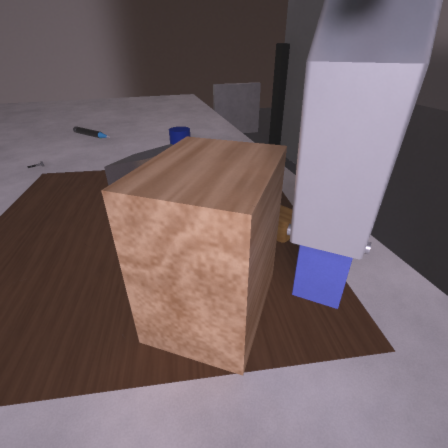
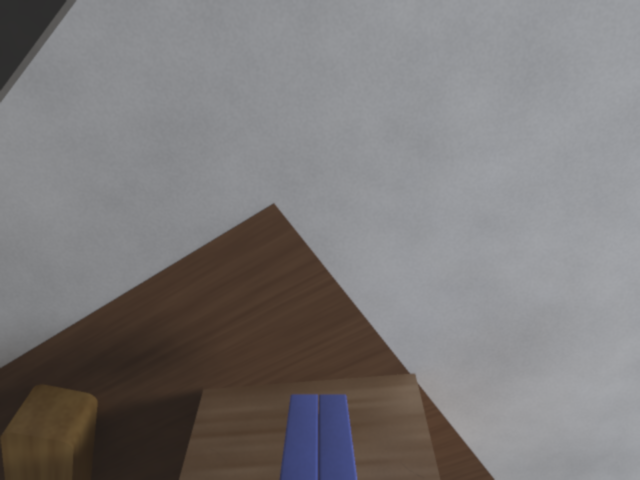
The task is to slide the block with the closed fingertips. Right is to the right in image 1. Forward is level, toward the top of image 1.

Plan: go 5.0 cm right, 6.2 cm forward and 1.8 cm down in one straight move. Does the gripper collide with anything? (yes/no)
no
